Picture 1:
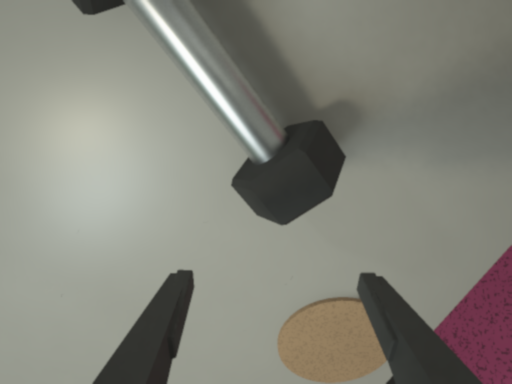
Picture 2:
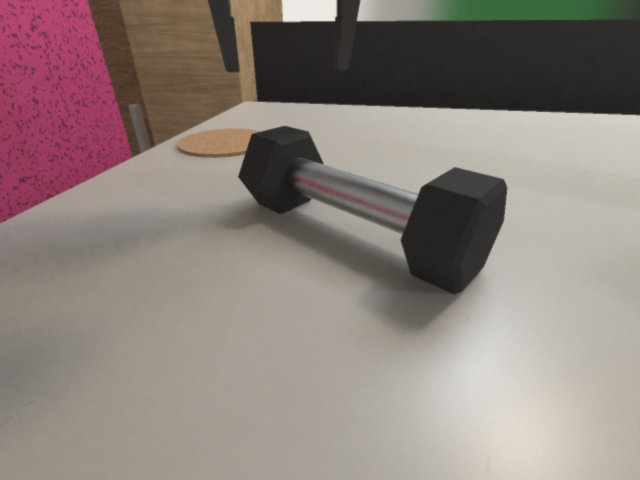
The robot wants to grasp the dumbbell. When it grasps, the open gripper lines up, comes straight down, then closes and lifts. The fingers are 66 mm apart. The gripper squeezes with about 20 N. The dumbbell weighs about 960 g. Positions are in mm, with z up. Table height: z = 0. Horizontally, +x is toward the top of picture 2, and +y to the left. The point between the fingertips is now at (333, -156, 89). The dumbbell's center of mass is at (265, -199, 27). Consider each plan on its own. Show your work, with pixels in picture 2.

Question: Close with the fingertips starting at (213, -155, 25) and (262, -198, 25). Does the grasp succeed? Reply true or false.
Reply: Open fingertips: (273, 241) and (352, 198)
Their height above the table: 25 mm
Way in: a finger hits the dumbbell at (349, 174).
Answer: false

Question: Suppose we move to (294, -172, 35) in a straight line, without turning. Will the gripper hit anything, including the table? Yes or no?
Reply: Path of the gripper's tip: (288, 70) to (311, 165)
Height above the table: 89 mm to 35 mm
After 46 mm, a finger hits the dumbbell at (253, 134).
Answer: Yes

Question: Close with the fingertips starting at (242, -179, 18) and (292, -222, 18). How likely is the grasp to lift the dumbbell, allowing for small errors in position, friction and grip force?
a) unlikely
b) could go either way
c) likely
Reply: Open fingertips: (321, 224) and (382, 189)
Their height above the table: 18 mm
Way in: clear.
The fingers overlap it by 21 mm from their tips.
Width at the pads: 23 mm
Once gripped, the pads press on it head-on.
Weight: about 960 g
Center of mass: (353, 194), 1 mm horizontally from the middle of where it's gripped
The pads can hold that.
Answer: c

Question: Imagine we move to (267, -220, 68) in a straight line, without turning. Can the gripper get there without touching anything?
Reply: Path of the gripper's tip: (288, 70) to (393, 124)
Height above the table: 89 mm to 68 mm
Nothing is in the way.
Answer: Yes.

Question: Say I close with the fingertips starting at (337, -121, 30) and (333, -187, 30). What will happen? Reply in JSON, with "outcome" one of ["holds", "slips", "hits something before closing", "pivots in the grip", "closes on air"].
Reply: Open fingertips: (248, 152) and (331, 154)
Their height above the table: 30 mm
Way in: clear.
The fingers overlap it by 15 mm from their tips.
They meet a corner or a slope.
That's too steep for friction to hold.
Answer: {"outcome": "slips"}
